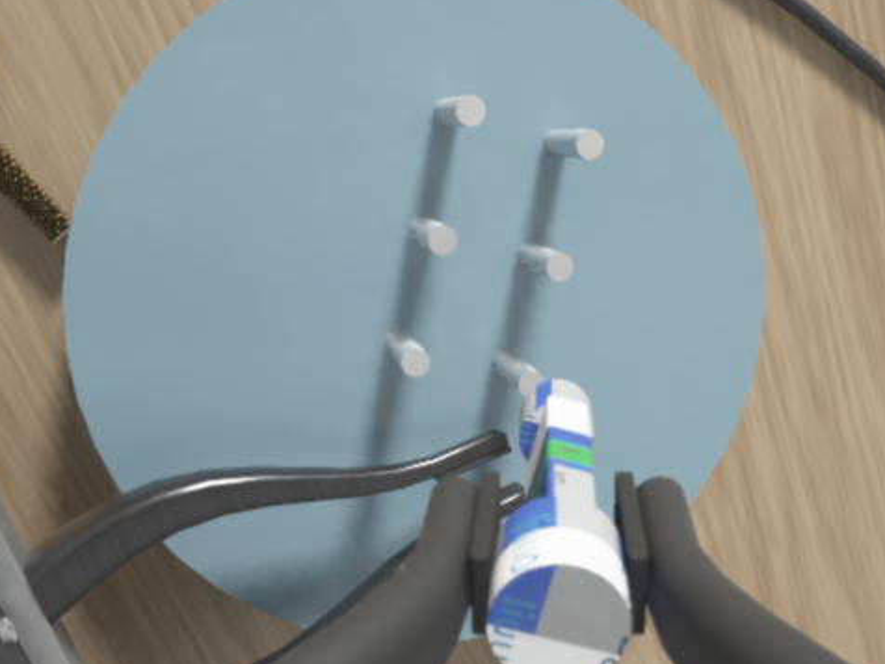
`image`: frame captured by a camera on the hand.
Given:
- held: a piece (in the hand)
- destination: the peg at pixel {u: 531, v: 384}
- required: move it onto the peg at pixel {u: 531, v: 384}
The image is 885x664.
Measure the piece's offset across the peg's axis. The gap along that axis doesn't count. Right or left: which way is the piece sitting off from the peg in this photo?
left
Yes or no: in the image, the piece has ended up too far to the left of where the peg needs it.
Yes
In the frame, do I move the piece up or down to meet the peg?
down
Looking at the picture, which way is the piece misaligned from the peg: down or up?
Up
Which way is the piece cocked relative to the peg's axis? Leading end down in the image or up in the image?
Up
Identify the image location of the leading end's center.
[555, 411]
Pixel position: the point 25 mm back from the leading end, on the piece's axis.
[556, 472]
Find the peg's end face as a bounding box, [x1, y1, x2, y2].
[518, 371, 544, 397]
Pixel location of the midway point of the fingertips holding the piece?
[557, 506]
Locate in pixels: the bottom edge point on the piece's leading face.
[555, 444]
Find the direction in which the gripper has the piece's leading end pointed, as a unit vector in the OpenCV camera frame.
[0.00, -0.36, 0.93]
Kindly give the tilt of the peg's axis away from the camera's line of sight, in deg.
21.4
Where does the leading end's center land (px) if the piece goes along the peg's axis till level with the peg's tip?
[496, 361]
